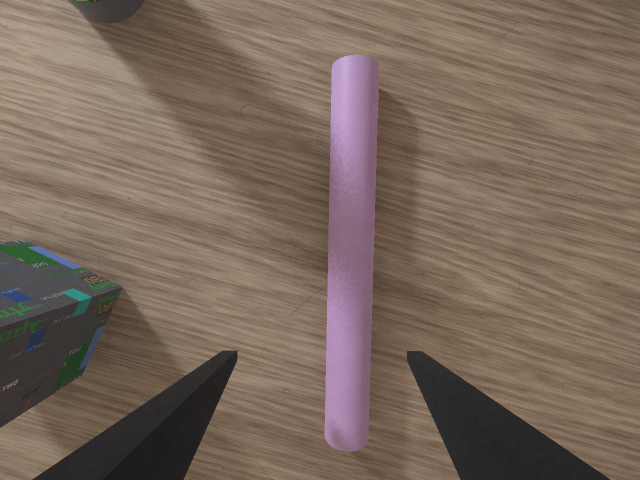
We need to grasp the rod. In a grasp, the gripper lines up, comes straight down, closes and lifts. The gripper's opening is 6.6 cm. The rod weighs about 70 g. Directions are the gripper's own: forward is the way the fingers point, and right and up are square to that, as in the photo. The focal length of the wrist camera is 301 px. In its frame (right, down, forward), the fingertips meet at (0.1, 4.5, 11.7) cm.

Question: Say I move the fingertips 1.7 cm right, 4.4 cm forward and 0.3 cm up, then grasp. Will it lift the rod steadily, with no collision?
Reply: Yes

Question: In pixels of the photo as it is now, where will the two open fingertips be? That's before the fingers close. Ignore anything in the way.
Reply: (291, 312) and (415, 313)

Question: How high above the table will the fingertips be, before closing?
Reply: 0.6 cm

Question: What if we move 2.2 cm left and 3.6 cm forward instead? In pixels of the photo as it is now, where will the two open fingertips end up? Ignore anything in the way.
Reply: (215, 323) and (344, 323)

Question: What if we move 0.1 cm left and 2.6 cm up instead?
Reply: (233, 289) and (405, 289)

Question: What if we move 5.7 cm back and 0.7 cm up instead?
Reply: (155, 448) and (489, 450)
